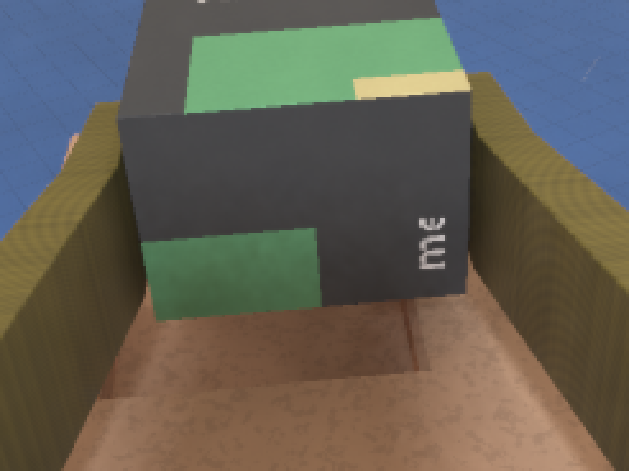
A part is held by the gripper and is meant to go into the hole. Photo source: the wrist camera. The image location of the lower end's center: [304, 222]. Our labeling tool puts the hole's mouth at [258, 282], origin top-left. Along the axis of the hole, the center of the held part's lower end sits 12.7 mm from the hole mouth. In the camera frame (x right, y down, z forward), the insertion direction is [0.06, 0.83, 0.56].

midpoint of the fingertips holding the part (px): [299, 153]
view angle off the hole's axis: 53°
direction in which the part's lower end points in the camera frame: [0.06, 0.83, 0.56]
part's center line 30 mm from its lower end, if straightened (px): [289, 35]
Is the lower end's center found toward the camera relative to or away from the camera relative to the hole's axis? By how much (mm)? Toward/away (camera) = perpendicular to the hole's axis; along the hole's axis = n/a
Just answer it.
toward, 3.5 mm
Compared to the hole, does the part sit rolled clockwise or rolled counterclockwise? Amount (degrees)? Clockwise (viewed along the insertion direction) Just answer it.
0°
